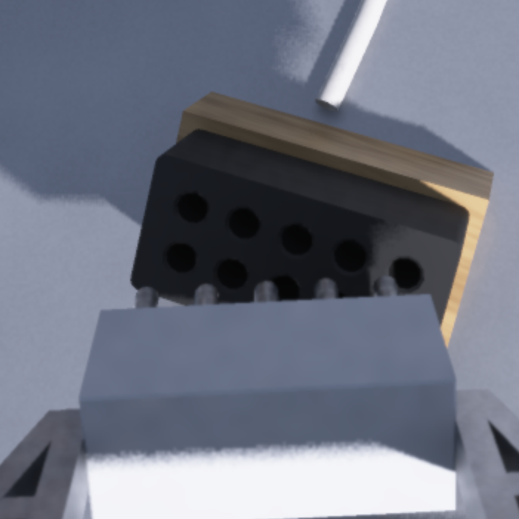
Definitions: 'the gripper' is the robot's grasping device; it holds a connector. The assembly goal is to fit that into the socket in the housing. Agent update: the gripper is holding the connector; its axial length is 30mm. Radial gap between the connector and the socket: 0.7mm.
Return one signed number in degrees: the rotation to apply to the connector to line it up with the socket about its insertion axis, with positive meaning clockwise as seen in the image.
15
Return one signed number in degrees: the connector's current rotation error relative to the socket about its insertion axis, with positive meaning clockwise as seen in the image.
-15
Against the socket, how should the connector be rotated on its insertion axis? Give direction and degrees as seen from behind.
Clockwise 15°
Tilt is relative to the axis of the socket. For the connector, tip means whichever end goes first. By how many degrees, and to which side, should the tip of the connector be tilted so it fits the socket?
15° to the right
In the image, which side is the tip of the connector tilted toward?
Left
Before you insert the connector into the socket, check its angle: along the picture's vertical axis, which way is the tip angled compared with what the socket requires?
Up
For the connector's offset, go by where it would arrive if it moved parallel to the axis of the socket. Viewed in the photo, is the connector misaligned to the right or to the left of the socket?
Left
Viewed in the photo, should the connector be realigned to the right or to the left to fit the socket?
Right
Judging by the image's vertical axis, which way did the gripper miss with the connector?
Down
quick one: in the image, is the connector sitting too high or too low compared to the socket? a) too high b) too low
b
